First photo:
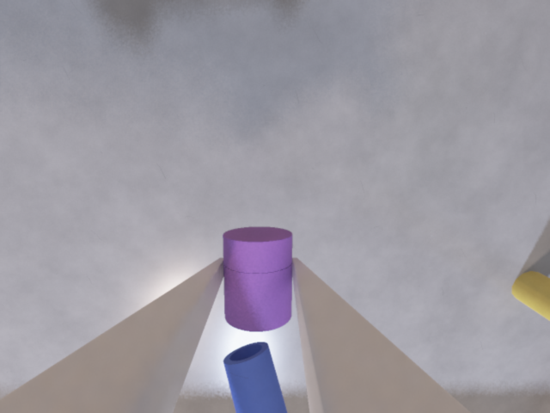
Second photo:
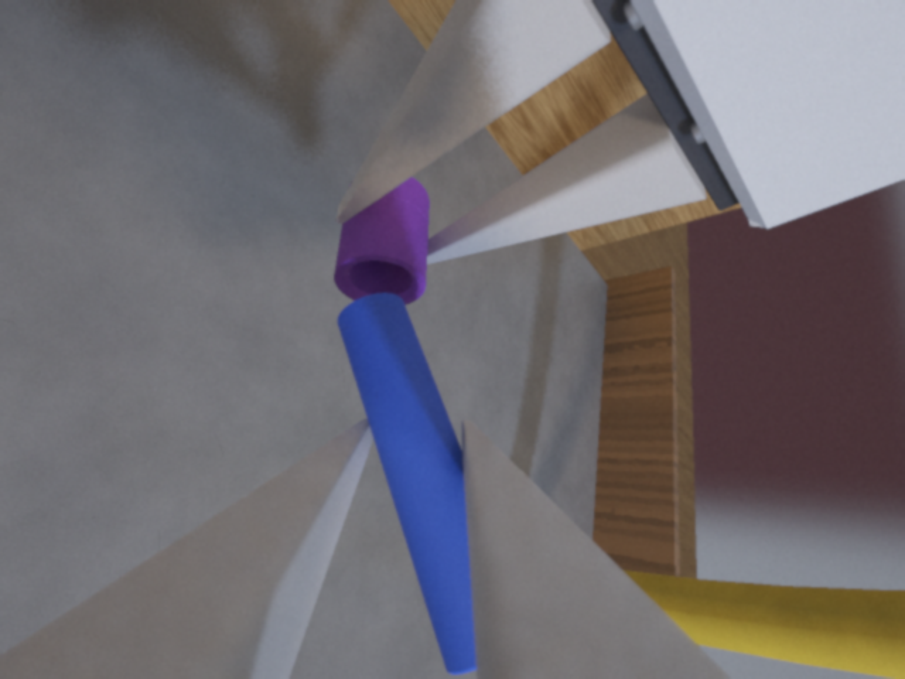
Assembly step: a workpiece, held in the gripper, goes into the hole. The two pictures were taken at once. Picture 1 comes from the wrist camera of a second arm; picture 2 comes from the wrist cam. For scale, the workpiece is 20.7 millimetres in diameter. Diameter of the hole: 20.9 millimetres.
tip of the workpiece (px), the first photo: (246, 352)
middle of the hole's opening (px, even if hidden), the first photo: (258, 313)
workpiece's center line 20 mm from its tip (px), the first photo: (258, 399)
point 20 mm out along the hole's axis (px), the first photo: (258, 354)
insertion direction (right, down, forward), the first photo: [0.00, -0.99, -0.12]
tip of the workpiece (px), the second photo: (371, 313)
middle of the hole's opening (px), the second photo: (380, 283)
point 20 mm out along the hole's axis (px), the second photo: (374, 337)
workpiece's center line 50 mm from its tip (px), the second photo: (427, 474)
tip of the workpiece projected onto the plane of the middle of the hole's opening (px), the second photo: (376, 271)
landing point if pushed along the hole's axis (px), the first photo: (245, 318)

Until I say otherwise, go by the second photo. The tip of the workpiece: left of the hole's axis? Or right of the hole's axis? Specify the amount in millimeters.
left, 2 mm

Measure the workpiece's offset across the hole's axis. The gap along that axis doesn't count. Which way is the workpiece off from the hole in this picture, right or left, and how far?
Left, 2 mm

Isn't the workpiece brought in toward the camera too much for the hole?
Yes

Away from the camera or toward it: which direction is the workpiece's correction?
Away from the camera.

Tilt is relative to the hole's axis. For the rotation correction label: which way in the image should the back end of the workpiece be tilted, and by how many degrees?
Left, 21.8°

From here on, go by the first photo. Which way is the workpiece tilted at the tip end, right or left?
Left

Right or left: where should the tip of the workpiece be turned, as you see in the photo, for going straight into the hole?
right
